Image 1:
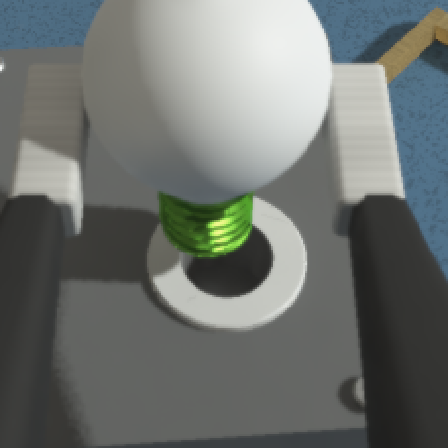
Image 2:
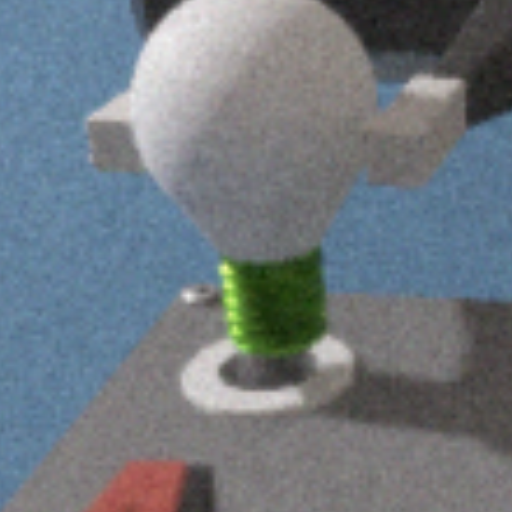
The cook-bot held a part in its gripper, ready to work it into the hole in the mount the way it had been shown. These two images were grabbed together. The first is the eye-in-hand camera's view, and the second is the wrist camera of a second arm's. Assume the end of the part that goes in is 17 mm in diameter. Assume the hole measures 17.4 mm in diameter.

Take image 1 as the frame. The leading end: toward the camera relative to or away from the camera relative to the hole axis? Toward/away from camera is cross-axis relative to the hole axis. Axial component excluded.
Away
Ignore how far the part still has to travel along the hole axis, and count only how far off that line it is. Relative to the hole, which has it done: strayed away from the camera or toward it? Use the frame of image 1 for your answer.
away
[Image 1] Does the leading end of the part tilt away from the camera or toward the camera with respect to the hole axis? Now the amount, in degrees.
0 degrees
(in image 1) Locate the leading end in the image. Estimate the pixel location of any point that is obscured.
(206, 220)
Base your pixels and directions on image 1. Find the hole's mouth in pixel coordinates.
(226, 256)
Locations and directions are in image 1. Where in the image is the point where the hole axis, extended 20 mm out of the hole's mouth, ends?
(228, 192)
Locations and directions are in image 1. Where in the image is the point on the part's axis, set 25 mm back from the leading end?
(206, 132)
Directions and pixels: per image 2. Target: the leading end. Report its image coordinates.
(279, 335)
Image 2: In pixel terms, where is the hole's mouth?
(268, 367)
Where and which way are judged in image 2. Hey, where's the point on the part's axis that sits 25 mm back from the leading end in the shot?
(264, 193)
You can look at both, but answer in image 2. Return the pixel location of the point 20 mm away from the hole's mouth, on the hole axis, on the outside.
(256, 259)
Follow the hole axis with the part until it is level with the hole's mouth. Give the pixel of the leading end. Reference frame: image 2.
(283, 376)
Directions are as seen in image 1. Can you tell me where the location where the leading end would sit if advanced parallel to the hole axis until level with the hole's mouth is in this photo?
(206, 243)
